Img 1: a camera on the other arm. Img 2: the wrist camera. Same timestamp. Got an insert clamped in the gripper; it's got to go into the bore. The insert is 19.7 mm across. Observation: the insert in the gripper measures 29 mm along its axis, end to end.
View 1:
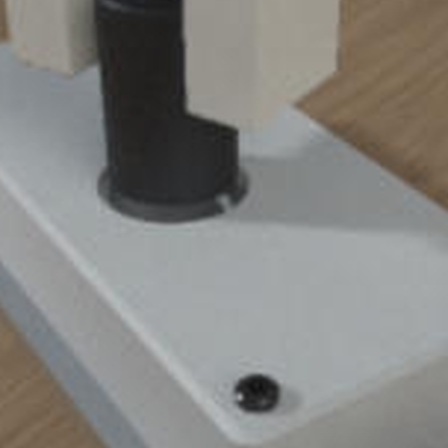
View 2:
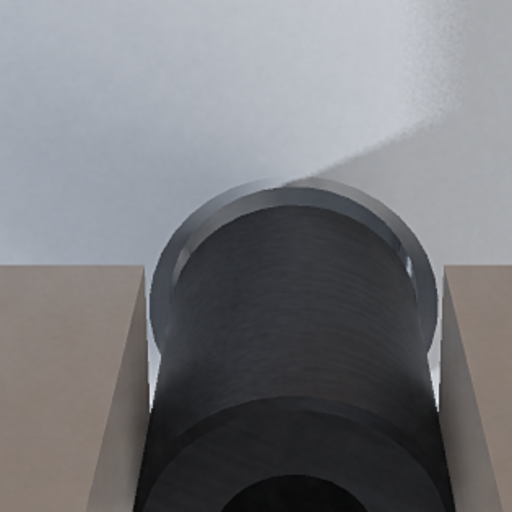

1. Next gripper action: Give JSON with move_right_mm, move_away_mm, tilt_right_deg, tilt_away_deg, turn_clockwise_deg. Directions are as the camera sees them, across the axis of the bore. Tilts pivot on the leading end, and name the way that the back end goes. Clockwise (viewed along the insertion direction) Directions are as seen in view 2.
{"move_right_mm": 0.0, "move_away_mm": 0.0, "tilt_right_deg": 0, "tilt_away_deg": 0, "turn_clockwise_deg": 0}
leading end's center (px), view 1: (173, 172)
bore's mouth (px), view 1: (173, 182)
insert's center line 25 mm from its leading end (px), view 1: (167, 14)
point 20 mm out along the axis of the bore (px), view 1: (168, 60)
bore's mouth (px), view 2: (293, 309)
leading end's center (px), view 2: (294, 319)
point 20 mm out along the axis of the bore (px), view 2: (293, 446)
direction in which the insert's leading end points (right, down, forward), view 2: [0.00, -0.32, 0.95]
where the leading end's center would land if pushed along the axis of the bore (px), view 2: (294, 309)
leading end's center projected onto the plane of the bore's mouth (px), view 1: (174, 182)
